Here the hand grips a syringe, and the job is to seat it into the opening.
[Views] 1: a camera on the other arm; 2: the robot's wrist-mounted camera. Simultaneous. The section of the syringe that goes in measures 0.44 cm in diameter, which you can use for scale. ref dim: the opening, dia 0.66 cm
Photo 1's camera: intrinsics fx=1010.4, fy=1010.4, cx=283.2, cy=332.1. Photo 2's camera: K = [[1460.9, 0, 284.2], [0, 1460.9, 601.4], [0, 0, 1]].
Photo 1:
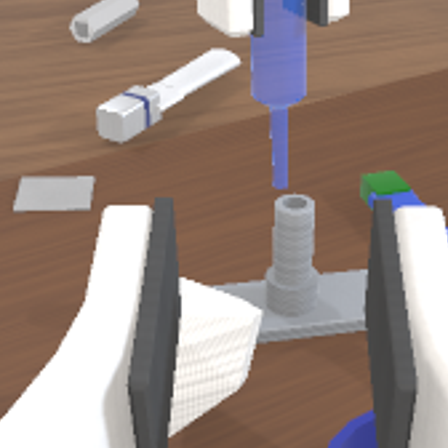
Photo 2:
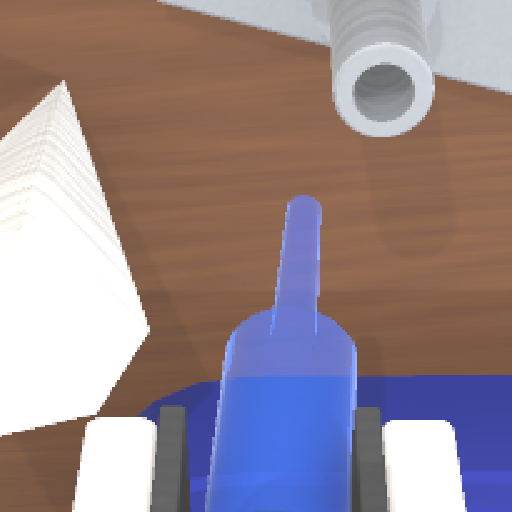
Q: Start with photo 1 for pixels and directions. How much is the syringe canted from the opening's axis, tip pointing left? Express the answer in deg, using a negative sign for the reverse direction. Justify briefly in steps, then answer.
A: Tip at (280, 185)
30 mm back along its center line: (278, 72)
If it were straight, that would be at (283, 69)
The difference has a component of 5.3 px left
At about 4.33 px/mm, that's 5.3 / 4.33 = 1.2 mm
Its back end leans asin(1.2 / 30) = 2° that way, so its tip points right
=> -2

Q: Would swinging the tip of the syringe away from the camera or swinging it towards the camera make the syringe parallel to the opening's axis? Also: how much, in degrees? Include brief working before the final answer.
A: If it were straight, the syringe would be seen about 62° from end-on
It's seen about 59° from end-on
Its back end leans 62 - 59 = 3° towards the camera, so its tip points away from the camera
=> Towards, 3°

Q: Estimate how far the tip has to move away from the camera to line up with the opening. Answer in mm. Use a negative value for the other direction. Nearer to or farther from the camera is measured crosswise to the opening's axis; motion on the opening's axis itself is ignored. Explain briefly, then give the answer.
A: Photo 1: tip at (280, 185), opening at (294, 203)
Photo 2: tip at (304, 209), opening at (383, 93)
Let g be the gap along the axis, d the offset away from photo 1's camera, and s the offset to the right in photo 1
s ≈ -3.7 mm
In photo 1 it looks 4.2 mm out along the axis: 0.88 g + 0.48 d = 4.2
In photo 2 it looks 10.4 mm out along the axis: 0.47 g - 0.7 d + 0.54 s = 10.4
Solving: g = 10.6 mm, d = -10.6 mm
=> 10.6

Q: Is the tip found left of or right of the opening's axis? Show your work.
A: Tip at (280, 185), opening at (294, 203)
Gap along the axis ≈ 10.7 mm
Pushed straight in, it lands at (279, 222)
Its miss has a component of 14.4 px left
Scale that way ≈ 3.86 px/mm
Offset = 14.4 / 3.86 = 3.7 mm
=> Left
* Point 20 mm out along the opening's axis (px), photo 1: (297, 132)
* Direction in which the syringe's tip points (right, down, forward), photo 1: [0.02, 0.78, 0.63]
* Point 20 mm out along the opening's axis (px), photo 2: (394, 195)
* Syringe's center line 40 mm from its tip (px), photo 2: (281, 473)
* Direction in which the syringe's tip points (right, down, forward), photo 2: [0.06, -0.75, 0.66]
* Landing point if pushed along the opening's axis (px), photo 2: (302, 156)
